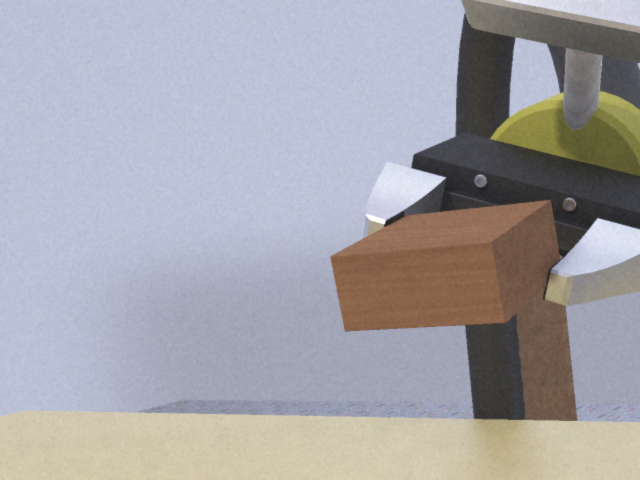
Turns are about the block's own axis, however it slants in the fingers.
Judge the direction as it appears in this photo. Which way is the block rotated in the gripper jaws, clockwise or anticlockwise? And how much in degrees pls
21° anticlockwise
